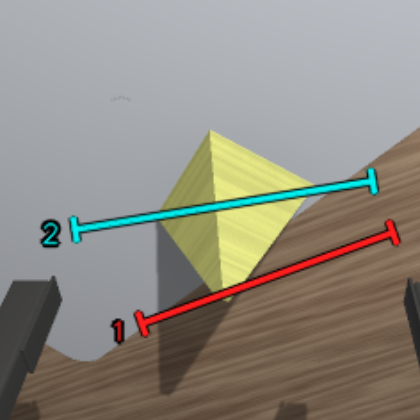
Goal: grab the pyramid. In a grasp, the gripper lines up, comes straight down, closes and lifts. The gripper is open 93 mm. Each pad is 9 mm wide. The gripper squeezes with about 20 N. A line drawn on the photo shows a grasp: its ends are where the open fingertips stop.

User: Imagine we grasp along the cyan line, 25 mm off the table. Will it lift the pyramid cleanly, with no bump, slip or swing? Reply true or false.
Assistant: false
